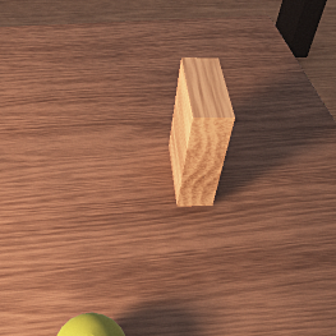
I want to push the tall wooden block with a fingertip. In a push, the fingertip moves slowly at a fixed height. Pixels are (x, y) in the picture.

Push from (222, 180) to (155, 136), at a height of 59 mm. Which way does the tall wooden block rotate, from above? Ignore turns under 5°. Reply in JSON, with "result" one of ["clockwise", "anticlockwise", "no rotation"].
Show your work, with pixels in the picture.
In the picture, it goes mostly left.
The center of mass is at (197, 133). Projected to the push's height, it's at (198, 126).
The push's line passes below the center of mass.
Pushing left, below the center of mass, turns it clockwise.
Answer: {"result": "clockwise"}
